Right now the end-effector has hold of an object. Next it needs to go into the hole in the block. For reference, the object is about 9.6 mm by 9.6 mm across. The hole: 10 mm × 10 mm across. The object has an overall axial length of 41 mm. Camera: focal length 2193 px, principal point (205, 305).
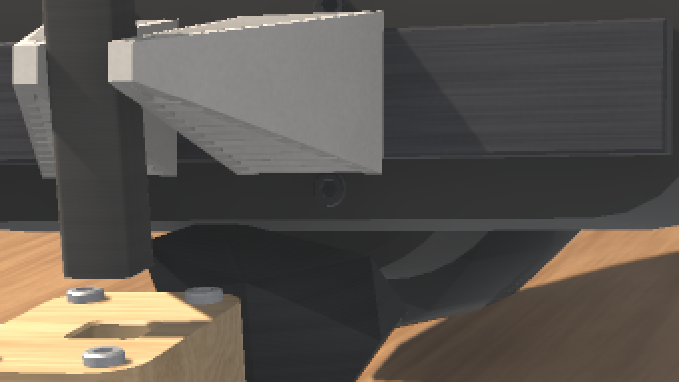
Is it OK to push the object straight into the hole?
Yes. It's lined up and straight, so guide it straight in.
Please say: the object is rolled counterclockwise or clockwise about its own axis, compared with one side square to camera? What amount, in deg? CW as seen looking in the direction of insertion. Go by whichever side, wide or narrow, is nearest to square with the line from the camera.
Clockwise, 23 degrees
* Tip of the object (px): (109, 270)
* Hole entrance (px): (113, 329)
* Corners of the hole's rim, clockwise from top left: (63, 338), (93, 321), (162, 321), (134, 339)
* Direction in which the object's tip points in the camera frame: [0.06, 0.98, 0.21]
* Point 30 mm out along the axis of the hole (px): (95, 103)
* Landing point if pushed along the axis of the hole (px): (113, 329)
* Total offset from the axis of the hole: 0.0 mm
